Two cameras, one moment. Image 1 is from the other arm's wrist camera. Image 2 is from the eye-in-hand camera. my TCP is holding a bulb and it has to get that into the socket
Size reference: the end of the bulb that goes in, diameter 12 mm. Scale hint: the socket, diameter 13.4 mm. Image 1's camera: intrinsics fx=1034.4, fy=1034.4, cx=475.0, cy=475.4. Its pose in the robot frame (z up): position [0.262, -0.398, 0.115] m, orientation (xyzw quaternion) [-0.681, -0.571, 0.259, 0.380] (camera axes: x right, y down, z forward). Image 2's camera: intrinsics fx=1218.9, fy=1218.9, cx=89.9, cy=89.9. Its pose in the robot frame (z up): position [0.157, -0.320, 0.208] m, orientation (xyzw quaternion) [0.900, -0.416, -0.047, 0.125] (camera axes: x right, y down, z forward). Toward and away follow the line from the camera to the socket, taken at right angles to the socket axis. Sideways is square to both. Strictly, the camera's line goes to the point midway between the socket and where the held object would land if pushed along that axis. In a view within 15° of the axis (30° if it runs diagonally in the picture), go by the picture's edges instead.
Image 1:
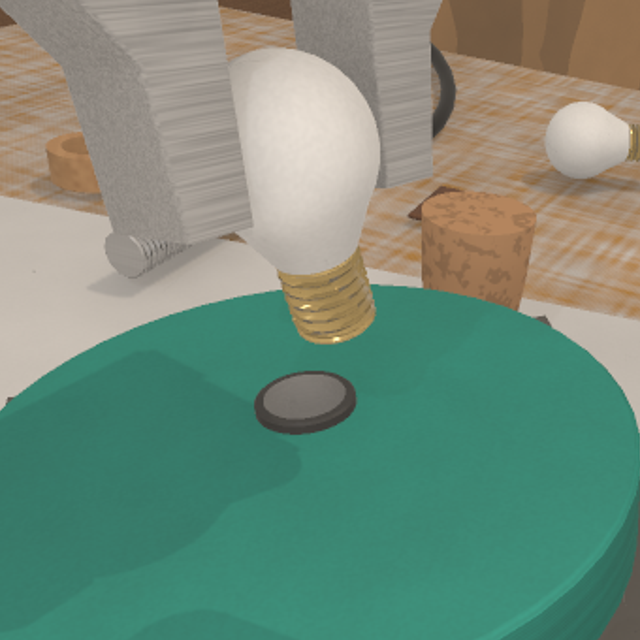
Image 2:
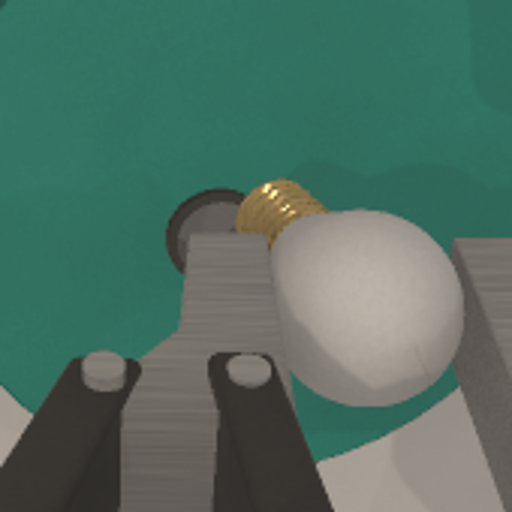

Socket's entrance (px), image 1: [304, 395]
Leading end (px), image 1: [336, 320]
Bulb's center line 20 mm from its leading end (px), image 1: [298, 196]
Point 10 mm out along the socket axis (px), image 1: [294, 342]
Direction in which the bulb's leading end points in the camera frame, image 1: [0.15, 0.70, 0.70]
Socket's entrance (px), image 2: [218, 240]
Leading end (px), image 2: [272, 215]
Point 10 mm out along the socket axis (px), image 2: [232, 270]
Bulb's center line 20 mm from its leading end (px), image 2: [338, 282]
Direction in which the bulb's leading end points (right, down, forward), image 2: [-0.29, -0.33, 0.90]
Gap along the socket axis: 19.1 mm
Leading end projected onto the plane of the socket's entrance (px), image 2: [240, 162]
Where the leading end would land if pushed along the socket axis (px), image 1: [353, 430]
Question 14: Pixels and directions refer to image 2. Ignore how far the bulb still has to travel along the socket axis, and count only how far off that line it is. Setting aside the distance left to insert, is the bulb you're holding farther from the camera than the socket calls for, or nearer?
Nearer
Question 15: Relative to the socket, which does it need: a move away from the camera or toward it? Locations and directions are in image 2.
away
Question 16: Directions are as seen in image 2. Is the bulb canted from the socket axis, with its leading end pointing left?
Yes
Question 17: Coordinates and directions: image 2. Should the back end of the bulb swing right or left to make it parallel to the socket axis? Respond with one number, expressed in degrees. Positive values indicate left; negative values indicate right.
9
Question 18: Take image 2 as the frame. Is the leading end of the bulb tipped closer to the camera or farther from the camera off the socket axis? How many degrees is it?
5° closer
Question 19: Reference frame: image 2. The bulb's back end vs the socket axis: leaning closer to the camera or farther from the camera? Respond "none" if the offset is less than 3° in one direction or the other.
Farther
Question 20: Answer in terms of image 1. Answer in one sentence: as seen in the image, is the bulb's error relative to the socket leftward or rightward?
Its error is rightward.
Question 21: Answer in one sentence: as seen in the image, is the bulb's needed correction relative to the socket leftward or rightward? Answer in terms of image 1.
Its needed correction is leftward.
